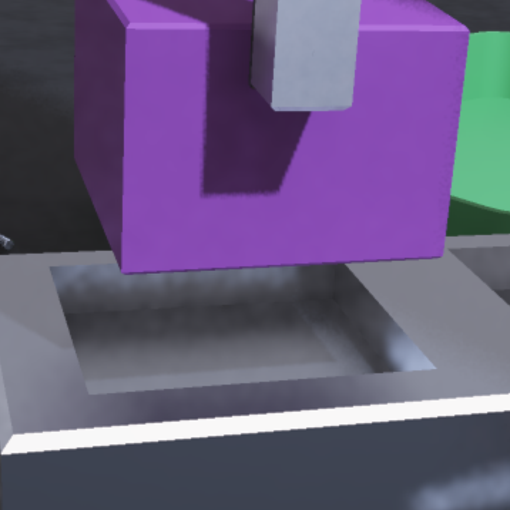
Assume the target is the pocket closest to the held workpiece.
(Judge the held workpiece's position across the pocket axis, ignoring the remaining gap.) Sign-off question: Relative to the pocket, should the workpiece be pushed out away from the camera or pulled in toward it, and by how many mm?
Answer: In toward the camera, 2 mm
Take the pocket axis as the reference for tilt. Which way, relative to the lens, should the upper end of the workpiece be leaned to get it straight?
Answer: Away from the lens
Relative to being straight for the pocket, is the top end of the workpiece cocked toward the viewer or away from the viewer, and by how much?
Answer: Toward the viewer, 3°
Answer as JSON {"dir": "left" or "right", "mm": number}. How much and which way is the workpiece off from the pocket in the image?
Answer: {"dir": "right", "mm": 2}
